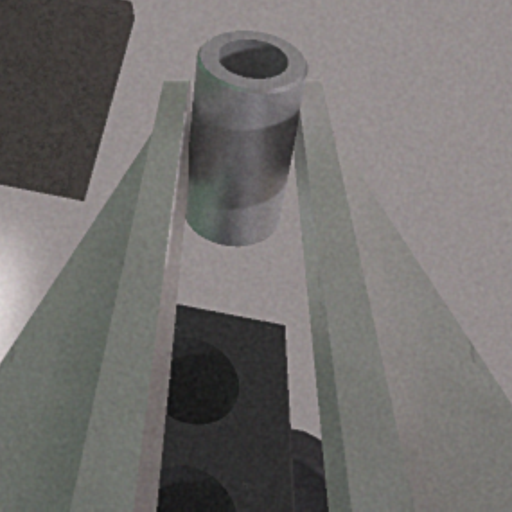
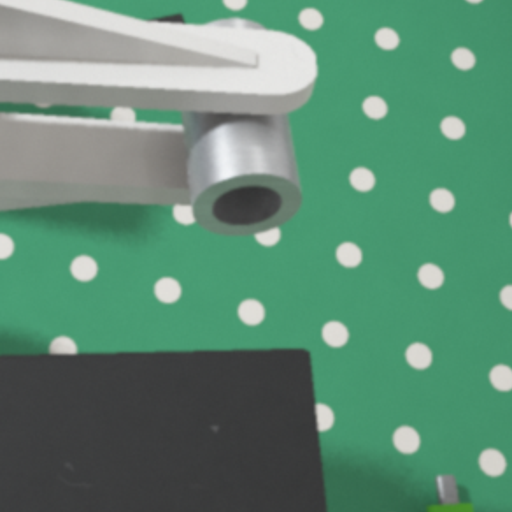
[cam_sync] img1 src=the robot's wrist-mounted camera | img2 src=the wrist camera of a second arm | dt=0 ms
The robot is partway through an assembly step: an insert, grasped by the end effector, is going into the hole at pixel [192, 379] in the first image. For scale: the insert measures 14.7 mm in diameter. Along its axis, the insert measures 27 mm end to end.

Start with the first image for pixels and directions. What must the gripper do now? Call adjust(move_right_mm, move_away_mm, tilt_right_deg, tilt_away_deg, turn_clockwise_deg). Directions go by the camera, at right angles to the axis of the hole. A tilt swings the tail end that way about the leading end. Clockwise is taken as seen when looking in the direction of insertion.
adjust(4.3, -11.7, 10, 3, 0)
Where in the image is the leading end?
[232, 210]
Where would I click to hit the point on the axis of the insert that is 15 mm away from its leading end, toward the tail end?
[242, 132]
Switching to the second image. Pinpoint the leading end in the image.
[246, 206]
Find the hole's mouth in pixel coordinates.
[166, 384]
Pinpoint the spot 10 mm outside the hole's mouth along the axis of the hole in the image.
[161, 309]
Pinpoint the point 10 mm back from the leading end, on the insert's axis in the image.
[238, 147]
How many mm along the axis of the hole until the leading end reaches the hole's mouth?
24.6 mm
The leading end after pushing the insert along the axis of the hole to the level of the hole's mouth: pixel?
[262, 384]
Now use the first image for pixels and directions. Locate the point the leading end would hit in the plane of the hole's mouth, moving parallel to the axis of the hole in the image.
[190, 313]
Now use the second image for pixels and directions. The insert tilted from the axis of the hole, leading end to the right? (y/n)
yes
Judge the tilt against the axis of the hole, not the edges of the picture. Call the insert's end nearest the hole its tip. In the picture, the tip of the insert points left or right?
right
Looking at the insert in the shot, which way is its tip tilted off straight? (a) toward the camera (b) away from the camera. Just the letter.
a
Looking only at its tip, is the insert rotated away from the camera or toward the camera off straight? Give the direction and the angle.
Toward the camera, 10.3°
